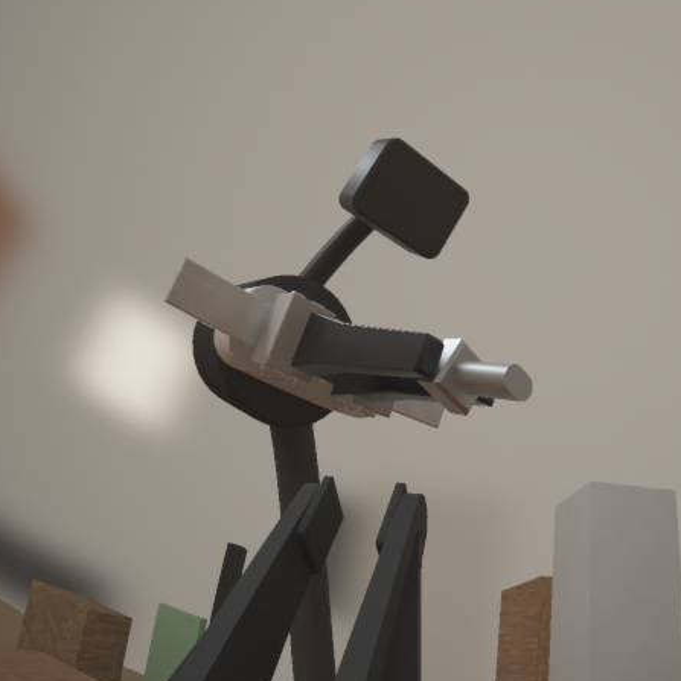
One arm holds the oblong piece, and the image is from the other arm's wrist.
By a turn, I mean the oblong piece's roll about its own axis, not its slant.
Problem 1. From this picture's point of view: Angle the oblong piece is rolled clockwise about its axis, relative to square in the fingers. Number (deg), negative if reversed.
18
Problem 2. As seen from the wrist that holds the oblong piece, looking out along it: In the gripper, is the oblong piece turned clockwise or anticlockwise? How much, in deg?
18° anticlockwise
